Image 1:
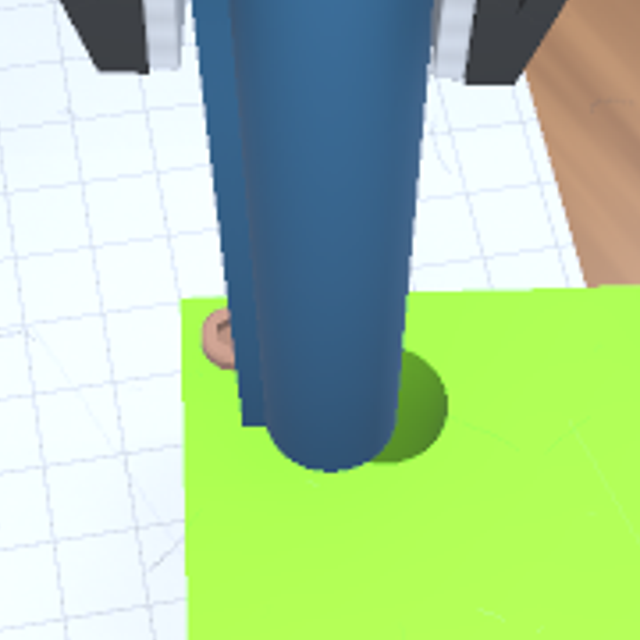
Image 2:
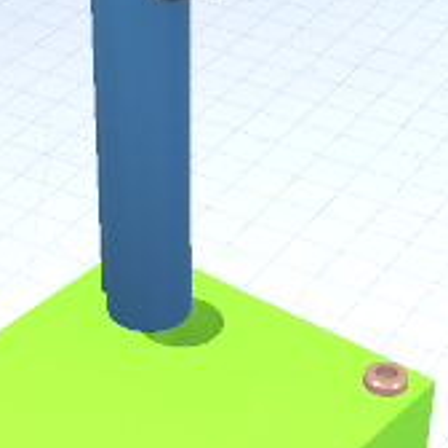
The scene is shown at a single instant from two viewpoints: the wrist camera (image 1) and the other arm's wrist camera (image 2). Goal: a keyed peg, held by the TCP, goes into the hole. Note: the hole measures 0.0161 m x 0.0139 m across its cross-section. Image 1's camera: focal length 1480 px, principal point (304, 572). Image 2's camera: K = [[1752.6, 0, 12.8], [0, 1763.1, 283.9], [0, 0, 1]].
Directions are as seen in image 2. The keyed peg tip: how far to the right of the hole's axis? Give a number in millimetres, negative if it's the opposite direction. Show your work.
Tip at (149, 309), hole at (180, 321)
Gap along the axis ≈ 0.6 mm
Pushed straight in, it lands at (149, 312)
Its miss has a component of 31.5 px to the left
Scale that way ≈ 6.2 px/mm
Offset = 31.5 / 6.2 = 5.1 mm
Answer: -5.1
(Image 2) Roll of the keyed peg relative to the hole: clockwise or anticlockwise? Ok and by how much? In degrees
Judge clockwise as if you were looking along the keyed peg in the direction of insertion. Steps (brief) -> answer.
Across its tip, its midline runs from (114, 291) to (185, 328)
Matched to the hole, that would run from (111, 292) to (187, 326)
So it's rolled about 4° clockwise
Answer: 4° clockwise
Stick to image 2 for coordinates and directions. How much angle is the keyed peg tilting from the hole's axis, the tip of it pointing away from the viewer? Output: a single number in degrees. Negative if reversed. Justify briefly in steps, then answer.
Tip at (149, 309)
50 mm back along its center line: (143, 25)
If it were straight, that would be at (152, 31)
The difference has a component of 6.0 px away from the viewer
At about 3.19 px/mm, that's 6.0 / 3.19 = 1.9 mm
Its top leans asin(1.9 / 50) = 2° that way, so its tip points toward the viewer
Answer: -2
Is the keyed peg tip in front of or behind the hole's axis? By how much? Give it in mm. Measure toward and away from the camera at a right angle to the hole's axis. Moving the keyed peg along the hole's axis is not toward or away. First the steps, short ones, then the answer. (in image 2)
Image 2: tip at (149, 309), hole at (180, 321)
Image 1: tip at (330, 413), hole at (382, 403)
Let g be the gap along the axis, d the offset away from image 2's camera, and s the offset to the right in image 2
s ≈ -5.1 mm
In image 2 it looks 1.8 mm out along the axis: 0.8 g + 0.6 d + 0.01 s = 1.8
In image 1 it looks -5.1 mm across the axis (right is positive): -0.77 d + 0.63 s = -5.1
Solving: g = 0.5 mm, d = 2.5 mm
Answer: 2.5 mm behind
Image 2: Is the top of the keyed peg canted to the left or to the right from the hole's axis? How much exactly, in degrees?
1° left
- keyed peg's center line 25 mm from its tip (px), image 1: (330, 282)
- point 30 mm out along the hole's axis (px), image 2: (184, 161)
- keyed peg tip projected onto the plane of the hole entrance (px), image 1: (330, 415)
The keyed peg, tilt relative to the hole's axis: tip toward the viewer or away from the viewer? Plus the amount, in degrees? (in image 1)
0°
